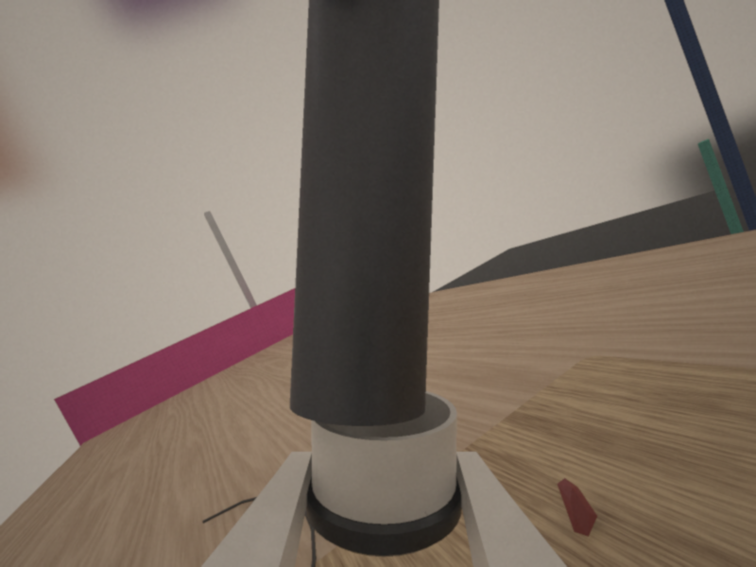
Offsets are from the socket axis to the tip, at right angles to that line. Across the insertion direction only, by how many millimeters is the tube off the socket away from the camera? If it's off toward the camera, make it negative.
-4 mm

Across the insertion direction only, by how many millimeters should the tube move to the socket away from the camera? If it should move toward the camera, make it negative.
+4 mm

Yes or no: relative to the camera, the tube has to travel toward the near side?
No

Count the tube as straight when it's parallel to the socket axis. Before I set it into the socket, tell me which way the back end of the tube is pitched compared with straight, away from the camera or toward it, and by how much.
Away from the camera by 6°

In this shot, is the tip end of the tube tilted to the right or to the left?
It's tilted to the left.

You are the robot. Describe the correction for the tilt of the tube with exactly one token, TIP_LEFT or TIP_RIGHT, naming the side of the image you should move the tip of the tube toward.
TIP_RIGHT

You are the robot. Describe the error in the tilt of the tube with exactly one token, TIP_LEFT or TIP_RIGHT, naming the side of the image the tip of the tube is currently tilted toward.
TIP_LEFT

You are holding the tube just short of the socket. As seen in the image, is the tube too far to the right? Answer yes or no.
No

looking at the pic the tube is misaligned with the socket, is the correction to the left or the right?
to the right
